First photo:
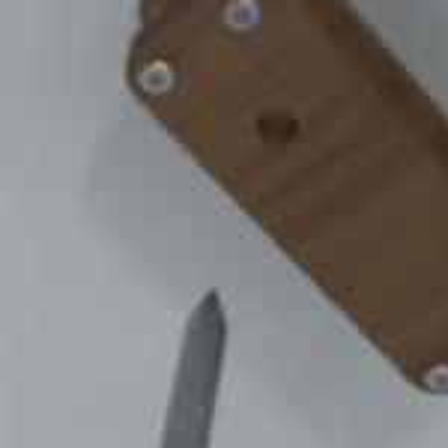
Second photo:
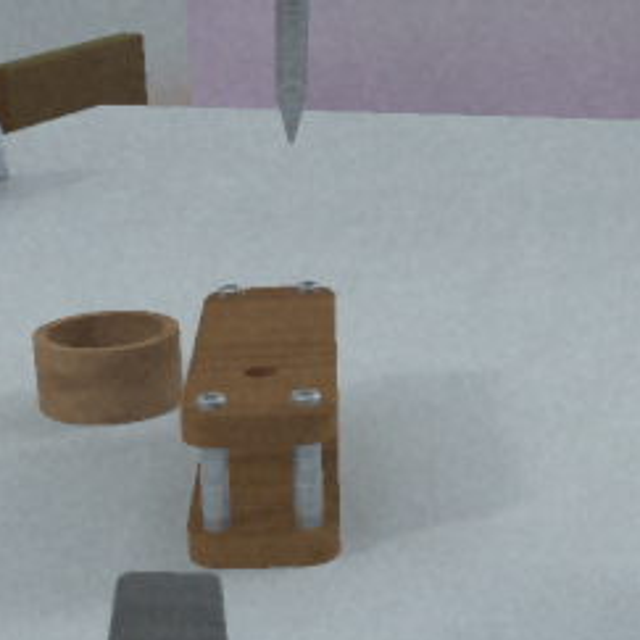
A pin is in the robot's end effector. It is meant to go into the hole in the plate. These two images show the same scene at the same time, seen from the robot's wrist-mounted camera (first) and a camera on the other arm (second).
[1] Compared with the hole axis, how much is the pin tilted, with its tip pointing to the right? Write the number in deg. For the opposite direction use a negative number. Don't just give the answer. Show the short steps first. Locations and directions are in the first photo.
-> Tip at (213, 290)
20 mm back along its center line: (195, 389)
If it were straight, that would be at (205, 392)
The difference has a component of 10.4 px to the left
At about 8.52 px/mm, that's 10.4 / 8.52 = 1.2 mm
Its back end leans asin(1.2 / 20) = 3° that way, so its tip points to the right
Answer: +3

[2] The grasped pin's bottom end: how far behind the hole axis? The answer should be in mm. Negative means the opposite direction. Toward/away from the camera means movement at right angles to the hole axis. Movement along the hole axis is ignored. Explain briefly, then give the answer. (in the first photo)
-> The first photo: tip at (213, 290), hole at (277, 126)
The second photo: tip at (291, 143), hole at (260, 372)
Let g be the gap along the axis, d the offset away from the first photo's camera, and s the offset to the right in the first photo
s ≈ -7.8 mm
In the first photo it looks 21.2 mm out along the axis: 0.5 g + 0.86 d + 0.03 s = 21.2
In the second photo it looks 37.1 mm out along the axis: 0.96 g + 0.21 d + 0.2 s = 37.1
Solving: g = 39.9 mm, d = 1.7 mm
Answer: +1.7

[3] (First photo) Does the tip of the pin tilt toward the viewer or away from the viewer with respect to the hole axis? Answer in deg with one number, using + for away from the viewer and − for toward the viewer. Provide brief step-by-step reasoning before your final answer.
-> If it were straight, the pin would be seen about 37° from end-on
It's seen about 36° from end-on
Its back end leans 37 - 36 = 1° toward the viewer, so its tip points away from the viewer
Answer: +1
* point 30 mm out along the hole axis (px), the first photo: (275, 239)
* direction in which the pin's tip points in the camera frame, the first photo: [0.16, -0.55, 0.82]
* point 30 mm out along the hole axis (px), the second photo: (253, 202)
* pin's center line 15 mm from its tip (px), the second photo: (292, 48)
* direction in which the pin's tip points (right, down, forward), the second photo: [0.03, 0.85, 0.52]
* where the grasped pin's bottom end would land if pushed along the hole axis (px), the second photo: (297, 377)
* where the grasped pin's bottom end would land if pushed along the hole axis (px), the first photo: (225, 133)
